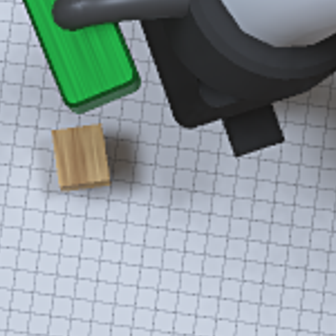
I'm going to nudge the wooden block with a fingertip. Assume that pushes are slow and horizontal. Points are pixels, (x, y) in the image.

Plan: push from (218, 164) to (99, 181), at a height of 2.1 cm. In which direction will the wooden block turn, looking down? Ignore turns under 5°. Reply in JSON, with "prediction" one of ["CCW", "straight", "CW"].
{"prediction": "CW"}

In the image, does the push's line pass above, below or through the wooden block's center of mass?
Below it

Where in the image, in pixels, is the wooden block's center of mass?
(81, 158)
